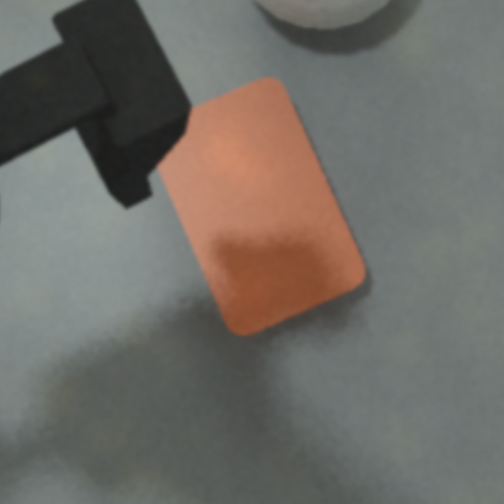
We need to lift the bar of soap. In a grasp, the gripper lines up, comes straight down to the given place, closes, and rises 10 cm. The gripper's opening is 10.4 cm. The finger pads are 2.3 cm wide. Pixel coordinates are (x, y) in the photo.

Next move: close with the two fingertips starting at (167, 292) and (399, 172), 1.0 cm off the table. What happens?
It's held firmly, and lifts cleanly.
